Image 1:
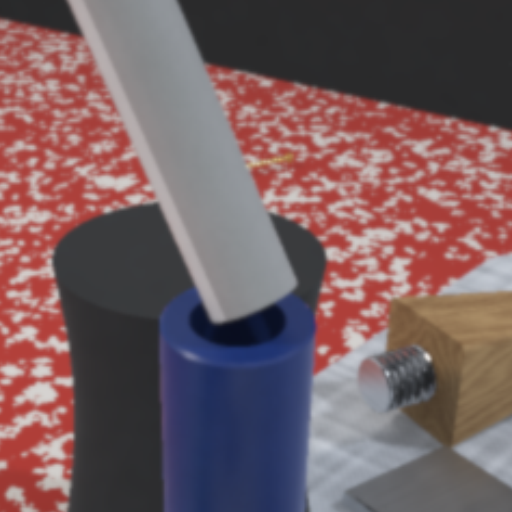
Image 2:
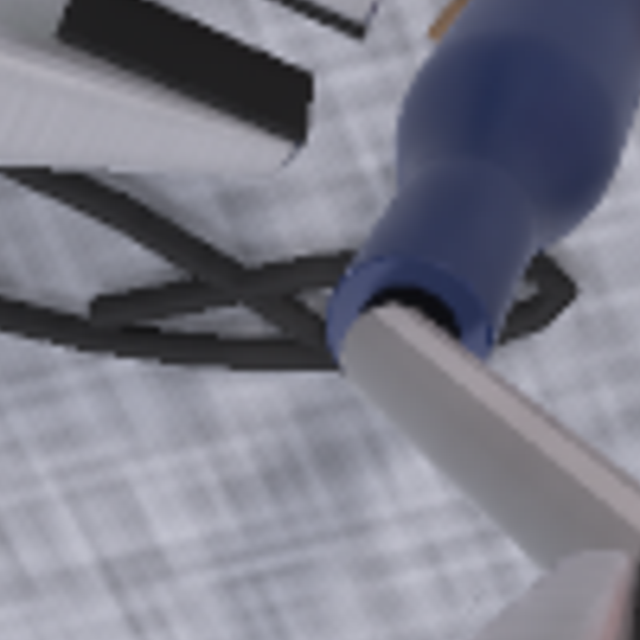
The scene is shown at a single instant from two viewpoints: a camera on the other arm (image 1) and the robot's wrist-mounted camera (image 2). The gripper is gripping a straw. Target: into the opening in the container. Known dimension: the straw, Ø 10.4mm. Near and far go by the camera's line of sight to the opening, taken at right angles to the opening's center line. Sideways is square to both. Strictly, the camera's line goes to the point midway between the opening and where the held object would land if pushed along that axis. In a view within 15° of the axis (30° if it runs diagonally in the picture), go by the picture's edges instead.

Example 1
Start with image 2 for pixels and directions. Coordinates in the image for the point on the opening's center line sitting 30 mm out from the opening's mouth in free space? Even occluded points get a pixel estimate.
x=336, y=469
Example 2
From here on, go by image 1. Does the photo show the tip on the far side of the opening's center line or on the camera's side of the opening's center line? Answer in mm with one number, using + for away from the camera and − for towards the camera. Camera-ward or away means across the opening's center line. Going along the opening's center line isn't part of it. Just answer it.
-0.4
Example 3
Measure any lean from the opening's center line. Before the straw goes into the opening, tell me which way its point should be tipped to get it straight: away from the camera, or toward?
Away
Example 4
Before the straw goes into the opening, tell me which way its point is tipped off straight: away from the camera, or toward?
Toward
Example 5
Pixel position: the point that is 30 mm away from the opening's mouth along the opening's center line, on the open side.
x=241, y=65
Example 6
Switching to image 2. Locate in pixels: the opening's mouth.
x=407, y=332
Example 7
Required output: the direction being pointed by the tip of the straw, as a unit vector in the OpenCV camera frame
[-0.48, -0.20, 0.85]
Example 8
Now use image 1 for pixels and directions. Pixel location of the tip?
x=253, y=300
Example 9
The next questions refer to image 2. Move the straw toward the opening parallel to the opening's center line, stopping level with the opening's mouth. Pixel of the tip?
x=395, y=342
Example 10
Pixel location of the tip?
x=389, y=353
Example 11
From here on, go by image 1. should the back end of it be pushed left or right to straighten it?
right
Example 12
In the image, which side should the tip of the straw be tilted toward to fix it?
Left
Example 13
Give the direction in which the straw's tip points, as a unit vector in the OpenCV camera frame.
[0.41, 0.88, 0.22]
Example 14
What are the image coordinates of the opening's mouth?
x=237, y=319
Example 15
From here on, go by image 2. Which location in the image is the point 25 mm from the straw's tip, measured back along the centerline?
x=466, y=419
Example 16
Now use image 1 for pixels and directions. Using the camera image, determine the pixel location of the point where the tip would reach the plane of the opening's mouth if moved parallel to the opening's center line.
x=253, y=321
